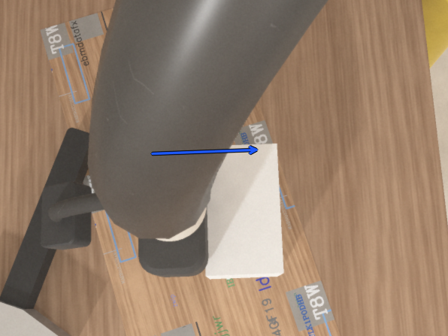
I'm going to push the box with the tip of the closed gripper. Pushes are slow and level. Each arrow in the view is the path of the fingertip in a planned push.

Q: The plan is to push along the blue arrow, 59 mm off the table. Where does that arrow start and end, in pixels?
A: From (152, 153) to (256, 149)

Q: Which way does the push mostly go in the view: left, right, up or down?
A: right

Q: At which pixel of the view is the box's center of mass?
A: (241, 214)

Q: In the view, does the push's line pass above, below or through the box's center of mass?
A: Above it

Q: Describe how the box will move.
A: It slides, and turns clockwise by about 35° (seen from above).
